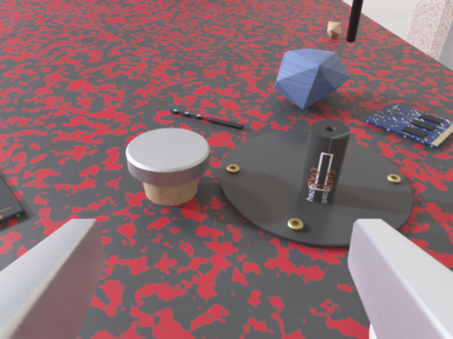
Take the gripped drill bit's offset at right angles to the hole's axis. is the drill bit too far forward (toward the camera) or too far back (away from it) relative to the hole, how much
too far back, 3 mm
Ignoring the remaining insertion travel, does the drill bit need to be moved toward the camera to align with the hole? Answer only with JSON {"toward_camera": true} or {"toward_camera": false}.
{"toward_camera": true}
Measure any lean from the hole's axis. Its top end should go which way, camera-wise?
Away from the camera.
